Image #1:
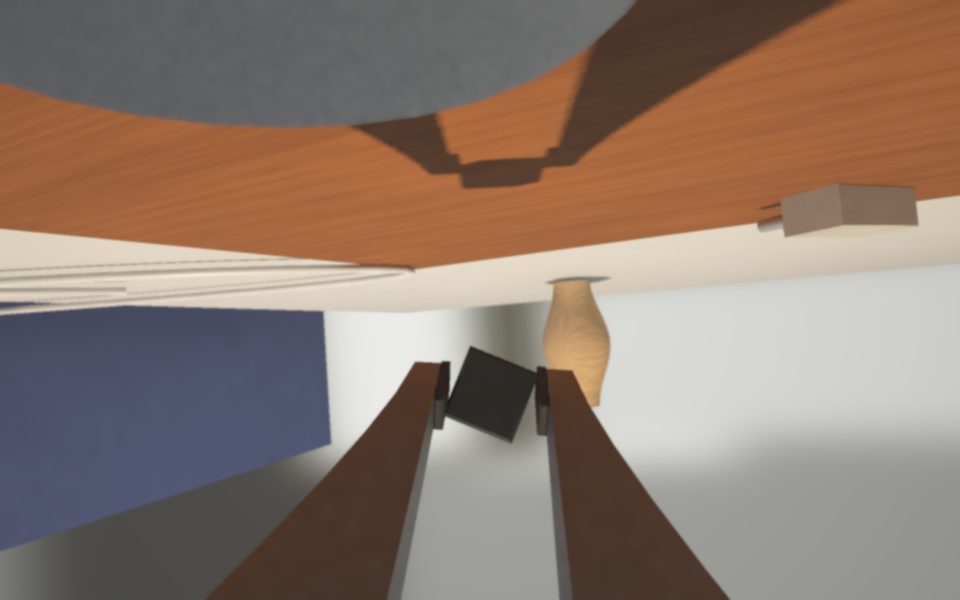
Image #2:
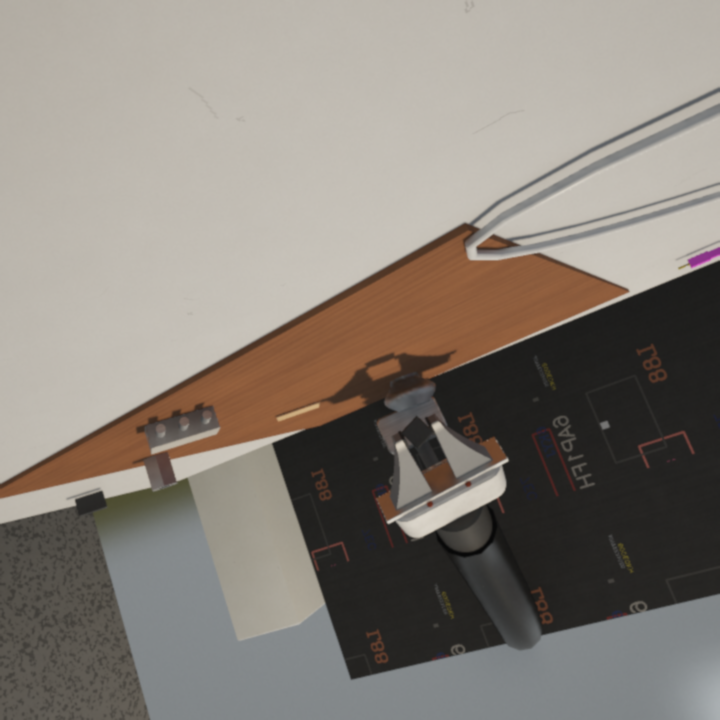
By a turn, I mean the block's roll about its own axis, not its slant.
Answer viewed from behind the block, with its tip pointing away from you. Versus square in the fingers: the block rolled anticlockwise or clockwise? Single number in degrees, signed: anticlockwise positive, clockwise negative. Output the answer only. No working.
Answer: -19
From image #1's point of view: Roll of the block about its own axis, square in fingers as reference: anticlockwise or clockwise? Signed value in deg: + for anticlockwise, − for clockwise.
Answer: -19
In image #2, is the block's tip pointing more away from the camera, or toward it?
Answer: toward
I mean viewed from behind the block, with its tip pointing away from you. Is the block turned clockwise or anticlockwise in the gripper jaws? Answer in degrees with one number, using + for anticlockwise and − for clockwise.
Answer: -19
